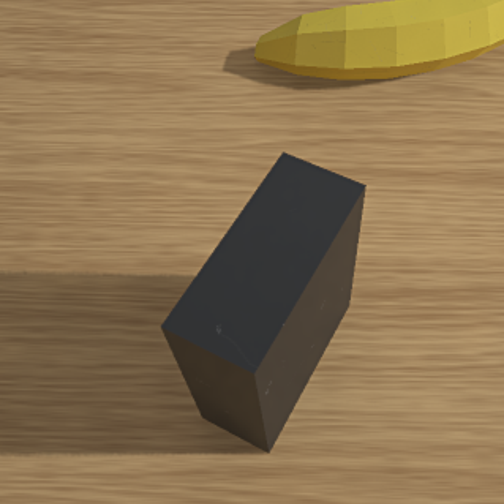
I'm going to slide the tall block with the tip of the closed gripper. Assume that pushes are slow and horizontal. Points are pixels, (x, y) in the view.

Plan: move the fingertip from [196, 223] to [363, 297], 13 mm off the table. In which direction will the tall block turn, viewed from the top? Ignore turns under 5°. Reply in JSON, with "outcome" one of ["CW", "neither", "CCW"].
{"outcome": "CW"}
